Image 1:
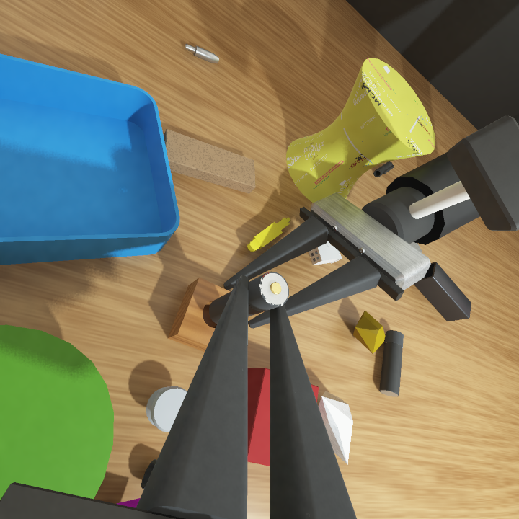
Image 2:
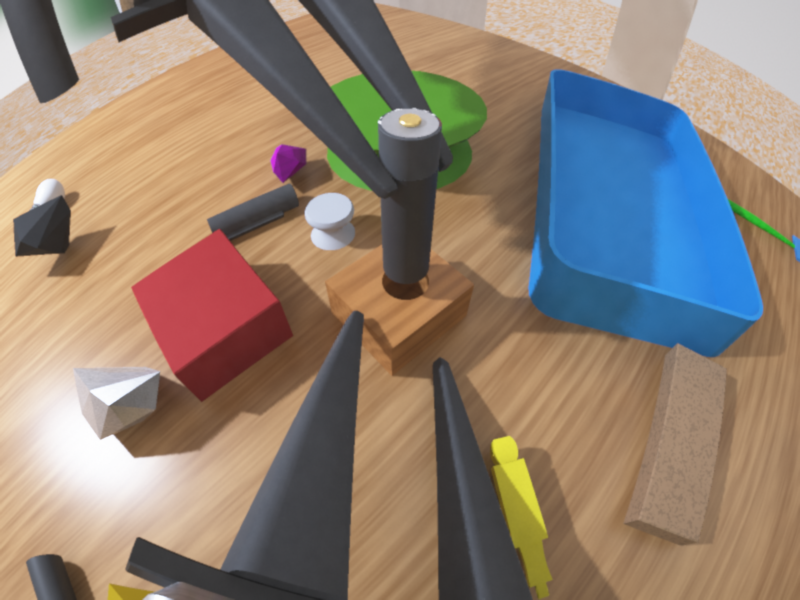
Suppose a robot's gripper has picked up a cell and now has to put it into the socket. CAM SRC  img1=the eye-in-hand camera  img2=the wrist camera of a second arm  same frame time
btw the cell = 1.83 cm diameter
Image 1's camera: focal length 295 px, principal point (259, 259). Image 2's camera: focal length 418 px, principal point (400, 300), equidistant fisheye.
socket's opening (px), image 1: (215, 314)
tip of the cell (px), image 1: (221, 311)
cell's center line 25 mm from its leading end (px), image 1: (238, 304)
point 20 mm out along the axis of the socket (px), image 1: (227, 308)
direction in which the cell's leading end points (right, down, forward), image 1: [-0.52, 0.32, 0.79]
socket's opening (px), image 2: (405, 280)
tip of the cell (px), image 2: (406, 266)
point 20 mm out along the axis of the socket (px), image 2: (406, 248)
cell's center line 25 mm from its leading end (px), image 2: (407, 220)
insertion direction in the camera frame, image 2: [-0.01, 0.57, 0.82]
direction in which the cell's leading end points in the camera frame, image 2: [-0.01, 0.57, 0.82]
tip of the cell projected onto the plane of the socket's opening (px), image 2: (405, 280)
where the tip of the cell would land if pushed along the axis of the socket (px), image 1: (215, 314)
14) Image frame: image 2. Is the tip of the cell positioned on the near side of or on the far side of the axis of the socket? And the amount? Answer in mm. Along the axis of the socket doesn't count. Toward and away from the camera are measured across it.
0 mm
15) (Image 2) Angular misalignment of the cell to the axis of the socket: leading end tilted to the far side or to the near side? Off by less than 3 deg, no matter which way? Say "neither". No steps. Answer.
neither
